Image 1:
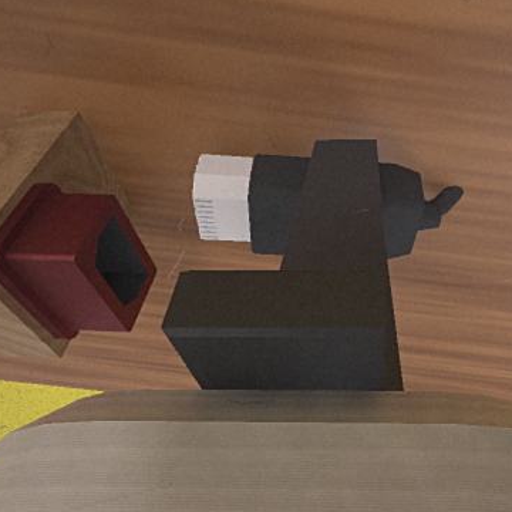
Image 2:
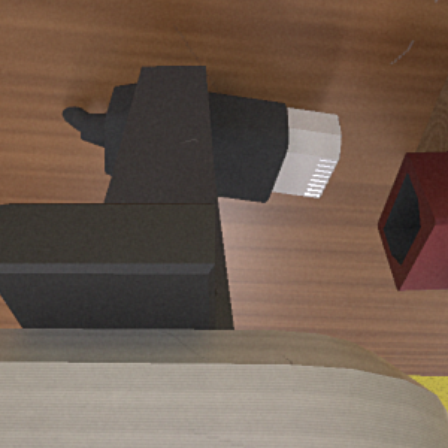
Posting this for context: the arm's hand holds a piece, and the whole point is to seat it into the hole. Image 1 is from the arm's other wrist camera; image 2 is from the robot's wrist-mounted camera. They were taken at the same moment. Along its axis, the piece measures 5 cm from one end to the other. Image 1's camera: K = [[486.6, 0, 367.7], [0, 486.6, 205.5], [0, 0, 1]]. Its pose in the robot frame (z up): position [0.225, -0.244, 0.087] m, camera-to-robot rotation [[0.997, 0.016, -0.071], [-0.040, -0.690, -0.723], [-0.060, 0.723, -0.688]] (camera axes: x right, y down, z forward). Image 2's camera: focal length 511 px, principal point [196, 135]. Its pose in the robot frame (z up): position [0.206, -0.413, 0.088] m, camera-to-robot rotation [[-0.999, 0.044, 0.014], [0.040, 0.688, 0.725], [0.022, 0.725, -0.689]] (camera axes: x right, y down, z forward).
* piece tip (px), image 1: [200, 202]
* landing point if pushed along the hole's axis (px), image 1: [151, 200]
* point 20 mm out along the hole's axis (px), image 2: [304, 227]
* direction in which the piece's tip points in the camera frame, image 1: [-0.99, -0.06, -0.12]
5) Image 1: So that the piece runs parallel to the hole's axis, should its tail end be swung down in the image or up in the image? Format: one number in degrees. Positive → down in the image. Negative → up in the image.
-1
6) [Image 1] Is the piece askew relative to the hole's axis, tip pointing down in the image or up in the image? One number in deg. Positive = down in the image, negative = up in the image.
-1
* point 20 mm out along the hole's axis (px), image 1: [215, 268]
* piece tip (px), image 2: [327, 161]
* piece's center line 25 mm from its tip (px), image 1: [309, 208]
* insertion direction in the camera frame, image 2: [1.00, -0.04, -0.01]
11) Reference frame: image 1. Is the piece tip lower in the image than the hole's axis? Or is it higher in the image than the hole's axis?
higher
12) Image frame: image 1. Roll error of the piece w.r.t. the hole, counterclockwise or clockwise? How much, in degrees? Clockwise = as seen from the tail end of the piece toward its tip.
0°
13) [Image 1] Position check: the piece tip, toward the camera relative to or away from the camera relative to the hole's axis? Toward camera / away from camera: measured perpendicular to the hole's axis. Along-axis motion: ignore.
away
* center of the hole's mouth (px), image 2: [402, 224]
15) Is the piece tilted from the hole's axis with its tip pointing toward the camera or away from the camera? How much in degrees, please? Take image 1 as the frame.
10° toward
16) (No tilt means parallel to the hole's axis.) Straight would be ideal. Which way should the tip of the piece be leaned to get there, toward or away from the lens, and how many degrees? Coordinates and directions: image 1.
Away from the lens, 10°
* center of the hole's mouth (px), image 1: [121, 265]
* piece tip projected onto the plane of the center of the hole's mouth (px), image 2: [377, 160]
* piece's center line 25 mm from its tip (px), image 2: [220, 146]
